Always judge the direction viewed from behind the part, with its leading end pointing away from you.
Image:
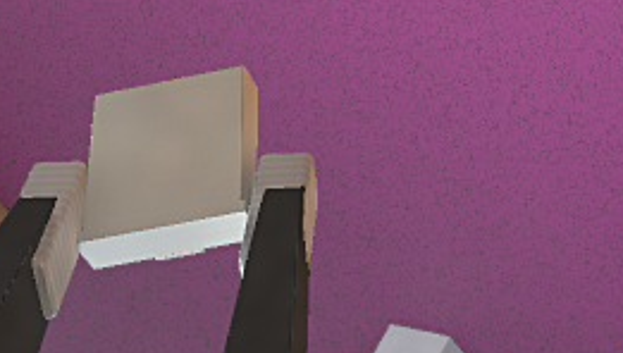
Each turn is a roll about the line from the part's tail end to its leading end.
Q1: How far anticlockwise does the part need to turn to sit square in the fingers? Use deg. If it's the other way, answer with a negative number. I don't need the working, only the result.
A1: -12
